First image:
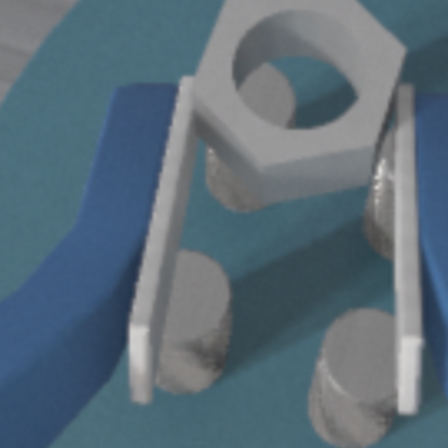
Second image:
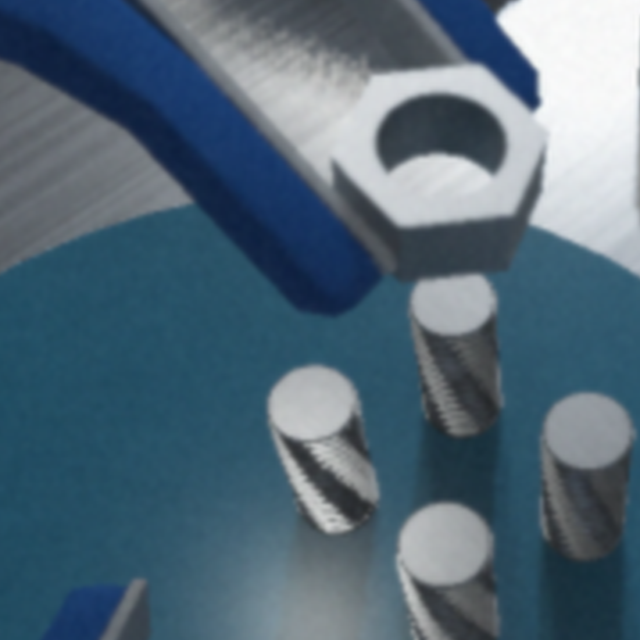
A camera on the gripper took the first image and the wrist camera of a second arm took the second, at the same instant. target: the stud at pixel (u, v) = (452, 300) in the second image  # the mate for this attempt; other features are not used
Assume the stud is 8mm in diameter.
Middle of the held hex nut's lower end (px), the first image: [297, 112]
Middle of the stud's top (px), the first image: [184, 294]
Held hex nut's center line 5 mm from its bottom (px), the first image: [298, 80]
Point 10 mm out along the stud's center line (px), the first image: [184, 258]
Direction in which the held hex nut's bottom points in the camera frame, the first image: [-0.03, 0.56, 0.83]
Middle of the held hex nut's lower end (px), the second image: [439, 205]
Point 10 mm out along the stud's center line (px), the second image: [445, 232]
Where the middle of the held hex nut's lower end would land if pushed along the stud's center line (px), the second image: [459, 393]
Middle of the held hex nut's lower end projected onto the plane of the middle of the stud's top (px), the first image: [280, 228]
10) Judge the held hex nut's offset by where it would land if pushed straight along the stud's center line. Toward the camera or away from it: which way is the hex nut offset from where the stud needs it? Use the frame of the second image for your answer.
Toward
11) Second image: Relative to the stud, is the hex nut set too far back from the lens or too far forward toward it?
Too far forward toward the lens, 9.7 mm.
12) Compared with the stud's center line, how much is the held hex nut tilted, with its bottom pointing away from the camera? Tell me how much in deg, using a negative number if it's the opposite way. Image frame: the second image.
+1
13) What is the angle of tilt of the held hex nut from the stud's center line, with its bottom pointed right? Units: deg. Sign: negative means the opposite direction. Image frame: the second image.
-4
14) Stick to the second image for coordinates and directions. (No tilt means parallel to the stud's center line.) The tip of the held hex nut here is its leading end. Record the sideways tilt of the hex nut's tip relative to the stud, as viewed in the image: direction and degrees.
Left, 4°
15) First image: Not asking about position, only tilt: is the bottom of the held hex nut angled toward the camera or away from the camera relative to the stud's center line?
Toward
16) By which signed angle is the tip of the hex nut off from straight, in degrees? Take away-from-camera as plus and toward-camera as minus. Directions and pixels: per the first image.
-4°
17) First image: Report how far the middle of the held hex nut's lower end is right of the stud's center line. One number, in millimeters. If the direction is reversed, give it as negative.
+7.5
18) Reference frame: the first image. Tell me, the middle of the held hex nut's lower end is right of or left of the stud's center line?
Right
